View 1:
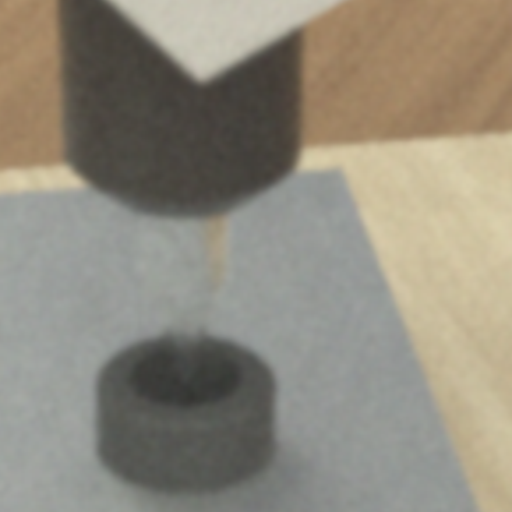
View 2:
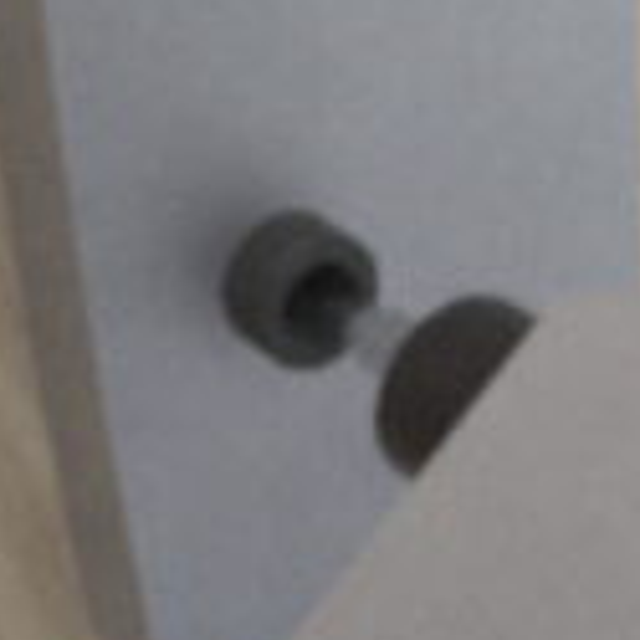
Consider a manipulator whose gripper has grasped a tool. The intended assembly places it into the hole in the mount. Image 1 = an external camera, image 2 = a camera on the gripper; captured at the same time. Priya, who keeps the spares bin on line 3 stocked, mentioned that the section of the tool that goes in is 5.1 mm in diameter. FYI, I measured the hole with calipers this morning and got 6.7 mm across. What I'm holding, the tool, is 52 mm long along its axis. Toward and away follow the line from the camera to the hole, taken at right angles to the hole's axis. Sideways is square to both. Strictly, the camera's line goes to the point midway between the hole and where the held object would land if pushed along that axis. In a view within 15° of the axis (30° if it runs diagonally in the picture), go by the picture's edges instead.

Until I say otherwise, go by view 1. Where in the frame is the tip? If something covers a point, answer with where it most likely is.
(185,378)
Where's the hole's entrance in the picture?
(185,376)
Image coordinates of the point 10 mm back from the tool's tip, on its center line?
(183,230)
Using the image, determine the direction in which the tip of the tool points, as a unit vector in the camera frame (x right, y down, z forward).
[-0.04, 0.85, 0.53]
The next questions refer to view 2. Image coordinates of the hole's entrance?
(322,305)
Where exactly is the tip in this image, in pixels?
(323,300)
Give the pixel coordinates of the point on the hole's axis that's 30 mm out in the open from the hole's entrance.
(613,493)
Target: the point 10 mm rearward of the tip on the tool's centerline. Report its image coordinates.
(409,357)
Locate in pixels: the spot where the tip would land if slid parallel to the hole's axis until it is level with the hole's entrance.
(321,299)
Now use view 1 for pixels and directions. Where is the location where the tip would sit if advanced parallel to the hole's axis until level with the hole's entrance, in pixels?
(185,381)
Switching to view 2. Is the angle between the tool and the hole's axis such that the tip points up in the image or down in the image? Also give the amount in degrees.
0.0 deg
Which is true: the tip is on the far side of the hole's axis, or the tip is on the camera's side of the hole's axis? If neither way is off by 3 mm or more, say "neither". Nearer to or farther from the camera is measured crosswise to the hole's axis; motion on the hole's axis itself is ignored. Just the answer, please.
neither
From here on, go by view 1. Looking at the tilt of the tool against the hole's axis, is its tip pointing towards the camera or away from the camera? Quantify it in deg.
0.1 deg towards
